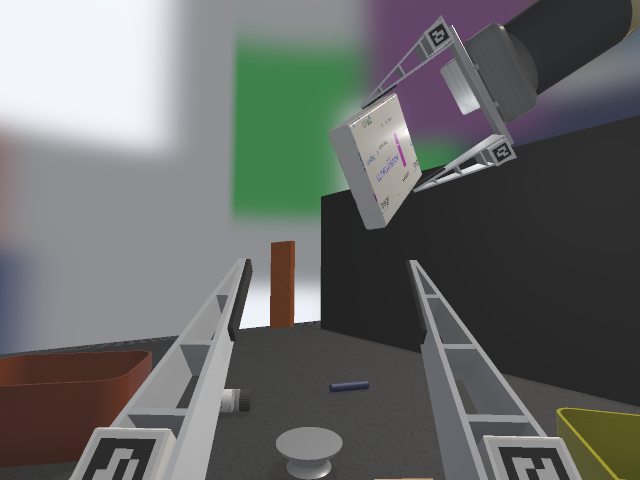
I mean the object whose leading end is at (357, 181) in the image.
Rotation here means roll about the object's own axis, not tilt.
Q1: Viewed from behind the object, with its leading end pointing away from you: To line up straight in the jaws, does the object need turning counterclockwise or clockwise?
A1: clockwise

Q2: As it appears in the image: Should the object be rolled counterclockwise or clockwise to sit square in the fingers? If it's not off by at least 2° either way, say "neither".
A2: counterclockwise

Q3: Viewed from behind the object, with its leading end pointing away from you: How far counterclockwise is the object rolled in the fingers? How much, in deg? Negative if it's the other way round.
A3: 13
